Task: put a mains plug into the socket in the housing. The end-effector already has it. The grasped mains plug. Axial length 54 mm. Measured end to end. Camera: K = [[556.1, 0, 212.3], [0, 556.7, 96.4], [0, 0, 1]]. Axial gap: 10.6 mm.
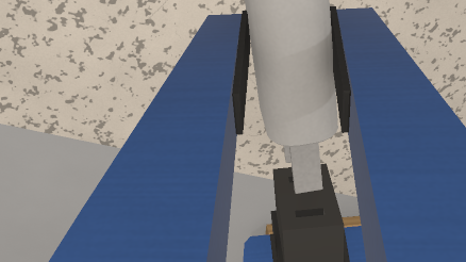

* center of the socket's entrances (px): x=305, y=194
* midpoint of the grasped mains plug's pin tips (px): x=303, y=174
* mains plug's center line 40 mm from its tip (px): x=286, y=18
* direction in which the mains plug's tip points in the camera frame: [0.16, 0.88, 0.45]
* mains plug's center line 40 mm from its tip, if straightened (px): x=296, y=25
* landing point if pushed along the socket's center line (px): x=304, y=206
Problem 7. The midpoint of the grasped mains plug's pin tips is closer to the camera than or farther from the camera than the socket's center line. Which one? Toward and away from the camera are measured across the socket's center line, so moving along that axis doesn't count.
closer
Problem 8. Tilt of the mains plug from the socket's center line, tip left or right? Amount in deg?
right, 3°
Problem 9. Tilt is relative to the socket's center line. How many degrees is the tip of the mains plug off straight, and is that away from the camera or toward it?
6°, toward the camera
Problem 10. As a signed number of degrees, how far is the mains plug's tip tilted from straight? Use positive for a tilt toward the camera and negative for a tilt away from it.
+6°
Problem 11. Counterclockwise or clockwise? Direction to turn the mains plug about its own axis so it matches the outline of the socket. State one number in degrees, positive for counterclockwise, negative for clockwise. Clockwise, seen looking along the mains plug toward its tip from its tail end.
-3
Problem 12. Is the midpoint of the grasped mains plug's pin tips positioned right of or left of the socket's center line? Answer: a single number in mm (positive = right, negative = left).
-0.5
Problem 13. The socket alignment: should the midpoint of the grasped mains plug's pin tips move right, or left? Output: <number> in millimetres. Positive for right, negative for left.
0.5
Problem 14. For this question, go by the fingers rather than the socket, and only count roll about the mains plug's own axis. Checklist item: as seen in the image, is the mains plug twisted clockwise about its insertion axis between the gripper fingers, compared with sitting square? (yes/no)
No
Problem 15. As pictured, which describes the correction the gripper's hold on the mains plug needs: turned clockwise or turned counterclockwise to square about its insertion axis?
It needs to be turned clockwise.
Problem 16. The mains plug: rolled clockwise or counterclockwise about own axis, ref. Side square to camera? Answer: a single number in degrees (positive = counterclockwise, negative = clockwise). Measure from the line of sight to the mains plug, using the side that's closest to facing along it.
8
